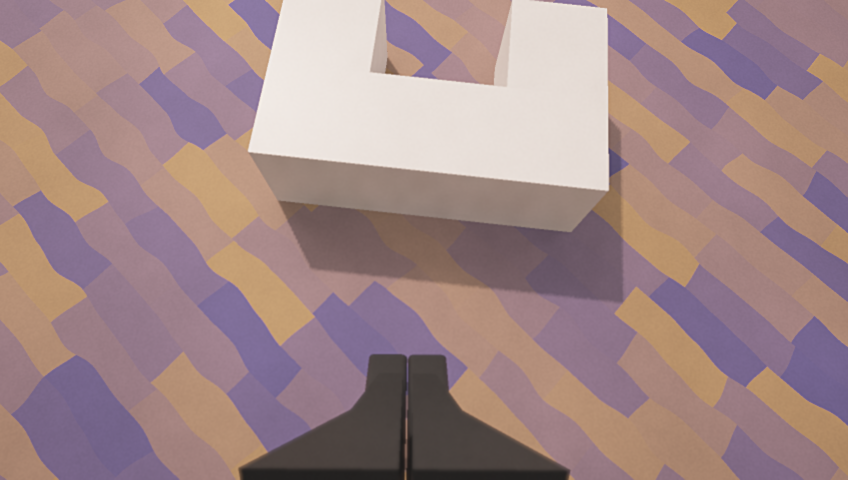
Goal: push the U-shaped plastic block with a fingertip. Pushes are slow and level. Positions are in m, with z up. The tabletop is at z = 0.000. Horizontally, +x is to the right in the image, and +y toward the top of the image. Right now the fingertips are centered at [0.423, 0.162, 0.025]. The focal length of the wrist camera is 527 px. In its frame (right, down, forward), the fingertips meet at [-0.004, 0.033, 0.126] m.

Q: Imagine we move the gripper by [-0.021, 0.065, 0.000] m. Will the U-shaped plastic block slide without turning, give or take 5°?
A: No
